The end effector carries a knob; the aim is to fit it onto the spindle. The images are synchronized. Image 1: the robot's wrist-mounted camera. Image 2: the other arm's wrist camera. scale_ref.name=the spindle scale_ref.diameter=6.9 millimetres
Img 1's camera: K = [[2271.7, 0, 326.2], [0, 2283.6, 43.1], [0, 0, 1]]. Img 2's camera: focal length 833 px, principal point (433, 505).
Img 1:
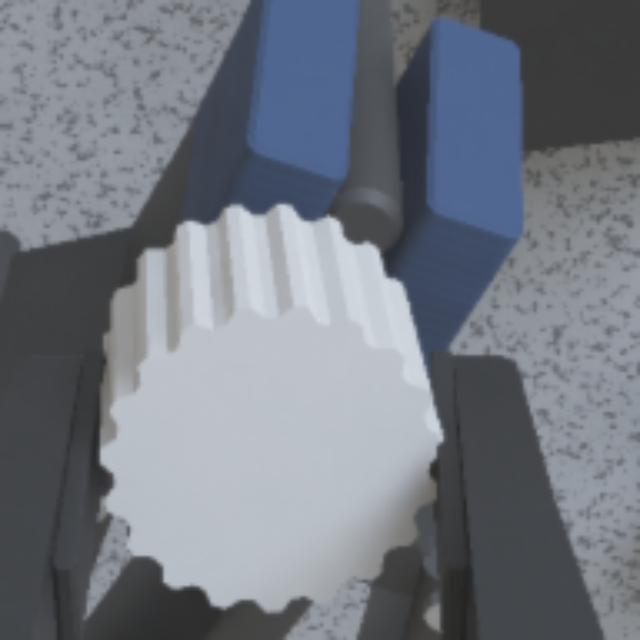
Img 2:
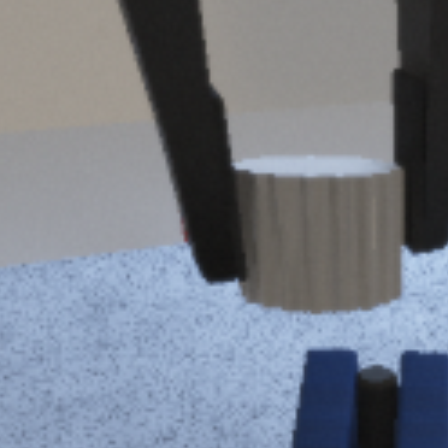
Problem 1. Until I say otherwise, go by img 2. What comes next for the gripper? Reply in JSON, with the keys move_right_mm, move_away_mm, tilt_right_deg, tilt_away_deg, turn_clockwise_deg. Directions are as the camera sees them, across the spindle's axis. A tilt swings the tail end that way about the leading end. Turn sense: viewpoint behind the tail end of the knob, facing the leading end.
{"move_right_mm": 7.5, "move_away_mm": 2.6, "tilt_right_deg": -2, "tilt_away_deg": -11, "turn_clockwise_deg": 0}
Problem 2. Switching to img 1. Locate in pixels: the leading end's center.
(259, 348)
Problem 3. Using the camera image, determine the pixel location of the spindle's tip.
(361, 228)
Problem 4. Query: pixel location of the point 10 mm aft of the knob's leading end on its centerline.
(266, 411)
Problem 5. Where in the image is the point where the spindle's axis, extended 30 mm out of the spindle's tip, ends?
(367, 469)
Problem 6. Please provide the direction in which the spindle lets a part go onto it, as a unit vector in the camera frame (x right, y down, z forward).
[0.00, -0.49, 0.87]
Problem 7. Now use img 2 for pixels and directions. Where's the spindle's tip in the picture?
(376, 373)
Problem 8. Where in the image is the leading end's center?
(322, 292)
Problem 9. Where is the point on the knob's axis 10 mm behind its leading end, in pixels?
(319, 221)
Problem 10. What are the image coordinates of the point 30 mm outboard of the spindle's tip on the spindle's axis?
(369, 184)
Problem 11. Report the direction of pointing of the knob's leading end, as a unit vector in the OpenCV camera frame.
[-0.02, 0.88, 0.47]
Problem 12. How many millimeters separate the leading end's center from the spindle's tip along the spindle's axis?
15 mm
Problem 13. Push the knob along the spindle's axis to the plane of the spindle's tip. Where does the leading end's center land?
(329, 383)
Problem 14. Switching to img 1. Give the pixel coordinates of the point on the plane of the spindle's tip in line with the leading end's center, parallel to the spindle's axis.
(264, 233)
